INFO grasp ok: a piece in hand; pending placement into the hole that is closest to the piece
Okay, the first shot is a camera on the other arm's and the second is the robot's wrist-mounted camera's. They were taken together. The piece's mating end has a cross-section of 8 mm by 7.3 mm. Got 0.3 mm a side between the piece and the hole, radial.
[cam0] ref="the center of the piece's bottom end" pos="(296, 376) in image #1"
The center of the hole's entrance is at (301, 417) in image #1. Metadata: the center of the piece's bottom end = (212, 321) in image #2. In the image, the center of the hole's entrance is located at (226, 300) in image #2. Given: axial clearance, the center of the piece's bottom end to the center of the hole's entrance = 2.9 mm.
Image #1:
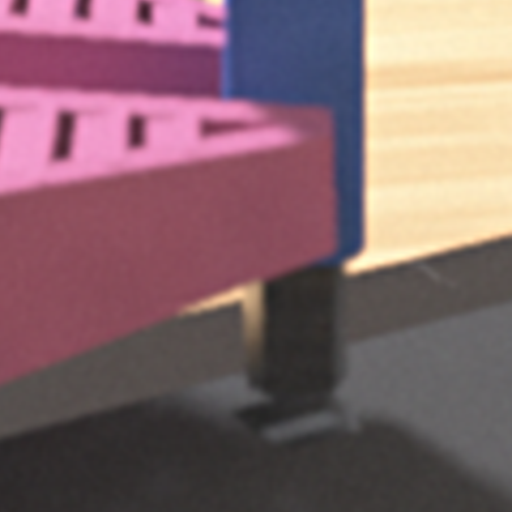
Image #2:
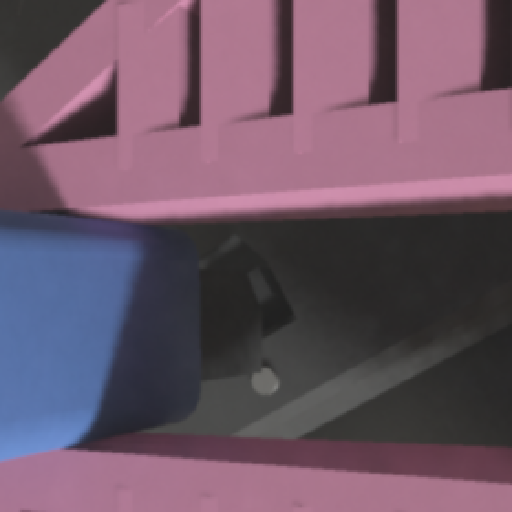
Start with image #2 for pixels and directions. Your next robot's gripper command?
Roll the piece 29° counterclockwise, as seen from its rear end. Move the piece 2 mm up in the image. Then guide it straight in.
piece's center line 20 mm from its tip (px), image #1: (294, 140)
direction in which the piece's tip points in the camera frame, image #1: [-0.02, 0.95, 0.31]
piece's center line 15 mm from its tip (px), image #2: (106, 326)
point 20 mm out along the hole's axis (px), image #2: (76, 299)
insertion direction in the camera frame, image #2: [0.53, -0.02, 0.85]
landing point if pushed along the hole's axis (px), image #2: (230, 320)
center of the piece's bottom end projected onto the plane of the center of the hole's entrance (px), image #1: (295, 408)
